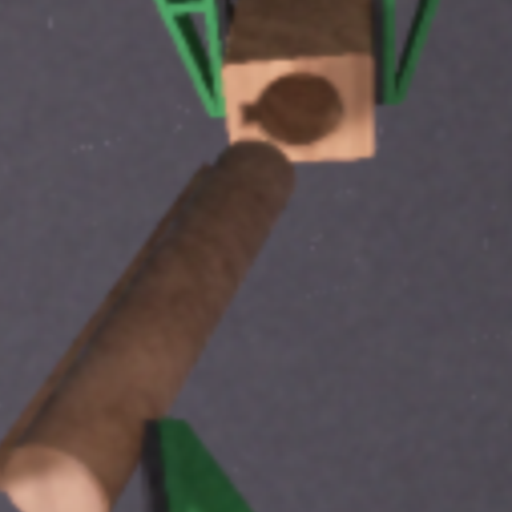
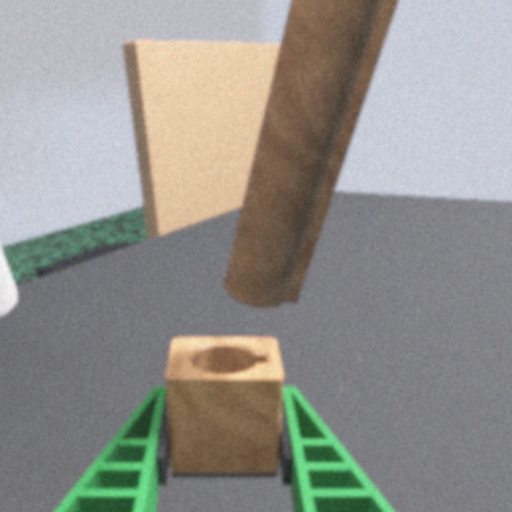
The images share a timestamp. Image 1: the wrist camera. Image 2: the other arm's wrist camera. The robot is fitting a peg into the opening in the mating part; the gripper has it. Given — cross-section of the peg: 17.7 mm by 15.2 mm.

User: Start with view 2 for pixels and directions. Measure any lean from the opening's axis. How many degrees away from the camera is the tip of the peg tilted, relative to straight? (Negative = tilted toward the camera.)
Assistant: 7°
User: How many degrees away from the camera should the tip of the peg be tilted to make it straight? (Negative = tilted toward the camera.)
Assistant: -7°
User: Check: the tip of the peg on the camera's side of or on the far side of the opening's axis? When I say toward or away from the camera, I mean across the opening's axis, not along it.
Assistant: Far side
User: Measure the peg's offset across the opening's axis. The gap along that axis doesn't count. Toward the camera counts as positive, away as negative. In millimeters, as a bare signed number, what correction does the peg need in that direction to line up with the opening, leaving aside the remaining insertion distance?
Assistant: 3
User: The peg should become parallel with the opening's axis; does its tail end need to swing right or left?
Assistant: Left
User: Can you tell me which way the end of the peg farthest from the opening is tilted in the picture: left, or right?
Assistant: Right
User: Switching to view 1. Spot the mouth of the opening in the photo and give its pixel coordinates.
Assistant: x=298, y=112
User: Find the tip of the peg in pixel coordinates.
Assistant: x=256, y=175
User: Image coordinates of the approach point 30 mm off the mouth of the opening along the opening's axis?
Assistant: x=289, y=209
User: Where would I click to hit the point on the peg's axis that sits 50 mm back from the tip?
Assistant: x=156, y=331
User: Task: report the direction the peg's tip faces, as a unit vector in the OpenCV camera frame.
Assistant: [0.42, -0.60, 0.68]
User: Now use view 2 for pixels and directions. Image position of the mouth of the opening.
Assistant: x=224, y=357
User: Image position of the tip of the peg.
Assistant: x=254, y=292
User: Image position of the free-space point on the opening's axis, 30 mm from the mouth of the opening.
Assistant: x=224, y=234
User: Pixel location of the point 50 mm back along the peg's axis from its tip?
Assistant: x=321, y=51
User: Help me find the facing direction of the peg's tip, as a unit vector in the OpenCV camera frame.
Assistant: [-0.21, 0.79, 0.57]
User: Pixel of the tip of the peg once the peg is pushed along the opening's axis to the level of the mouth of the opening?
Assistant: x=252, y=352
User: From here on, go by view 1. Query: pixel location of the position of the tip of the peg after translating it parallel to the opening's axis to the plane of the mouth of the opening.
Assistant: x=262, y=127
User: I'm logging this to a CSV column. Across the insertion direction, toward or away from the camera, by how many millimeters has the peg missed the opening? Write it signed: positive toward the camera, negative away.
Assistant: -4
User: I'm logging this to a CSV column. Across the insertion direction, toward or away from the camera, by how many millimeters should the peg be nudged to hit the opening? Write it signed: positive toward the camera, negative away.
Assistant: 4
